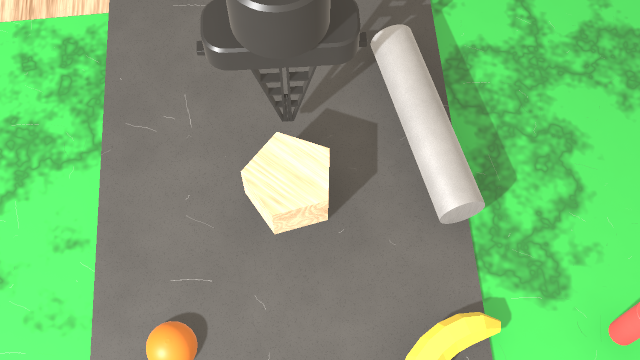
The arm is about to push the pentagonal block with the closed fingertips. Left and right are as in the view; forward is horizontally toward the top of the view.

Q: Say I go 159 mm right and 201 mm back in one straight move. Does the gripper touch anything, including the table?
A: Yes
